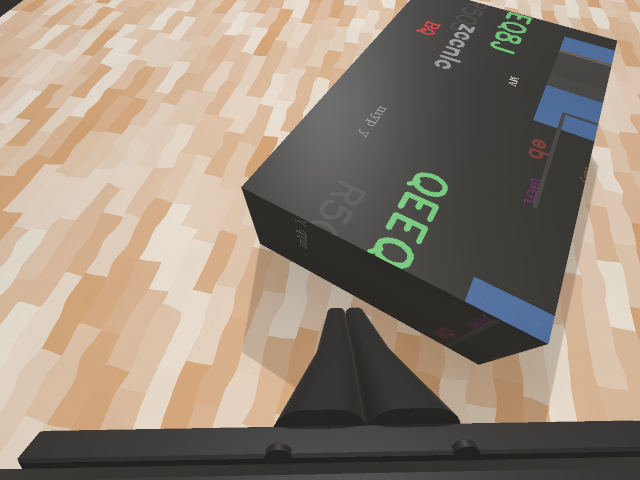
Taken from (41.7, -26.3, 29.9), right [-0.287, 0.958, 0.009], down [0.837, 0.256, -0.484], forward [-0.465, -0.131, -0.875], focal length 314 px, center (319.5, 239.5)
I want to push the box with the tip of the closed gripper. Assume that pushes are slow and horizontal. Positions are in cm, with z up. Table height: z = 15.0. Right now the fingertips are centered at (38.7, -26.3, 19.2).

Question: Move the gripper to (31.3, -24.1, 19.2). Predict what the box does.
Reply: It slides along with almost no turn.

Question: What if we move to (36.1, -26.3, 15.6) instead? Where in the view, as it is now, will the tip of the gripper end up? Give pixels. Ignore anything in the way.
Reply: (352, 285)

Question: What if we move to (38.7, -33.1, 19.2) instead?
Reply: (167, 263)

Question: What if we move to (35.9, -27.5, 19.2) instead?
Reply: (332, 240)
